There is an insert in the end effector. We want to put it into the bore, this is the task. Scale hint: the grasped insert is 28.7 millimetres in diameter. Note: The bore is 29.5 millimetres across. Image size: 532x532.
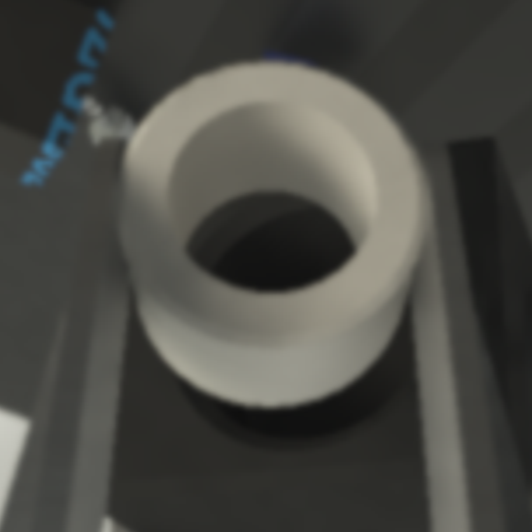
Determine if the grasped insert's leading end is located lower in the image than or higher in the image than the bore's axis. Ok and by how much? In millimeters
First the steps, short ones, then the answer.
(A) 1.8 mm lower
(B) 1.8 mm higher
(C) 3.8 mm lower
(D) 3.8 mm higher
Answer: Leading end at [270, 273], bore at [302, 312]
Gap along the axis ≈ 14.7 mm
Pushed straight in, it lands at [311, 326]
Its miss has a component of 14.5 px down in the image
Scale that way ≈ 7.98 px/mm
Offset = 14.5 / 7.98 = 1.8 mm
=> A
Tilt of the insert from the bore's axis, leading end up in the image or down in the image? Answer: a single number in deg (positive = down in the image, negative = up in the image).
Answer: -5
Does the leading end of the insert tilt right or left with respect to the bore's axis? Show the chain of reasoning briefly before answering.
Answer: Leading end at [270, 273]
20 mm back along its center line: [271, 199]
If it were straight, that would be at [202, 186]
The difference has a component of 66.1 px right
At about 10.28 px/mm, that's 66.1 / 10.28 = 6.4 mm
Its back end leans asin(6.4 / 20) = 19° that way, so its leading end points left
=> left
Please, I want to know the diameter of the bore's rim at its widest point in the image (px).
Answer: 255 px
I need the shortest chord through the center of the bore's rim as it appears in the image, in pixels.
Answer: 221 px
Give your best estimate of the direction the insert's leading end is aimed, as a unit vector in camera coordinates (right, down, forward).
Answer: [-0.02, 0.42, 0.91]
